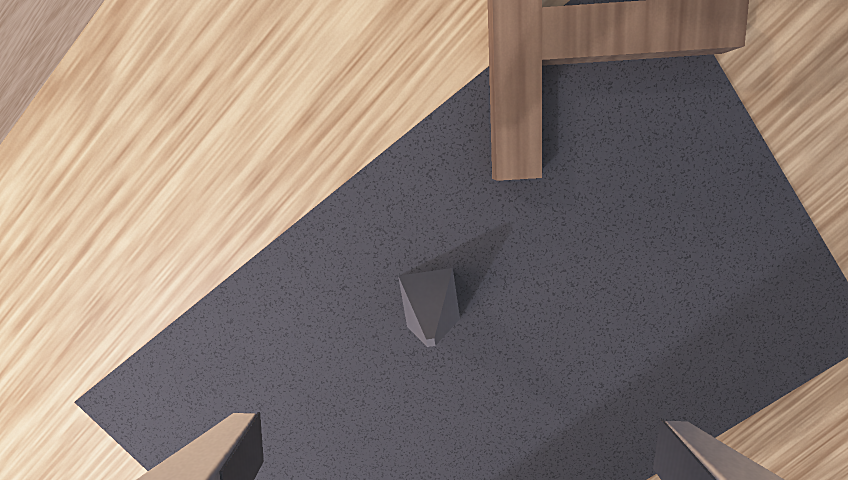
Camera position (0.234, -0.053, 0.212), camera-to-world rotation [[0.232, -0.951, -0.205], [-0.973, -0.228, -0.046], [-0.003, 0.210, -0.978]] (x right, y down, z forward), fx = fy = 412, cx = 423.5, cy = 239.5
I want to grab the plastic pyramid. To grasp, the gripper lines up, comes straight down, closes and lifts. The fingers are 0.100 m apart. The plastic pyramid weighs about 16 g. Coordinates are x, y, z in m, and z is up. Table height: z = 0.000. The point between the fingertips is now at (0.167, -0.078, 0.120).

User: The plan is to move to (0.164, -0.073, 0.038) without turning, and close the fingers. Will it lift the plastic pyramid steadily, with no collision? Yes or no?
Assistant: Yes
